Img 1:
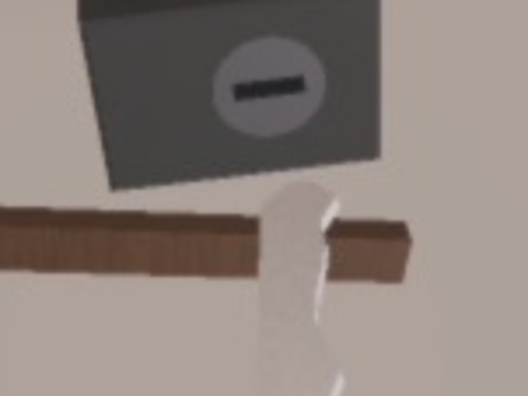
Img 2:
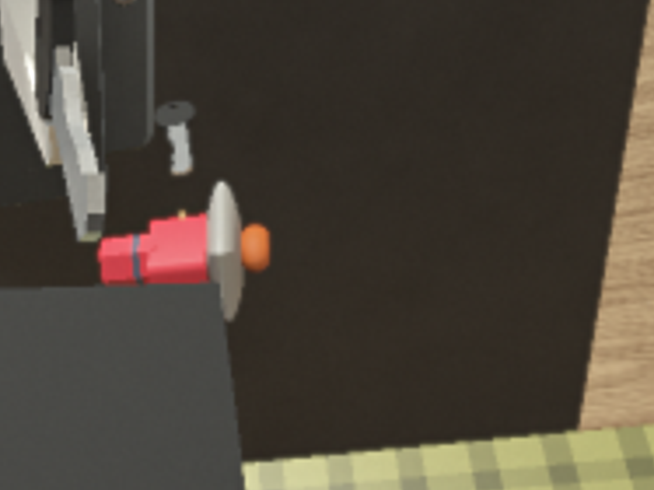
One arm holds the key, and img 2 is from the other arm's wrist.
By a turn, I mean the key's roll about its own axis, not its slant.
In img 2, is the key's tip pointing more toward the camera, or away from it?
Toward
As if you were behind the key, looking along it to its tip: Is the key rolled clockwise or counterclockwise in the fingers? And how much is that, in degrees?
8 deg counterclockwise
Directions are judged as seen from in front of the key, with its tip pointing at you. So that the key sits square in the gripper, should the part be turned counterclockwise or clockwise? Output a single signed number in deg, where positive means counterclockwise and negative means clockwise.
8
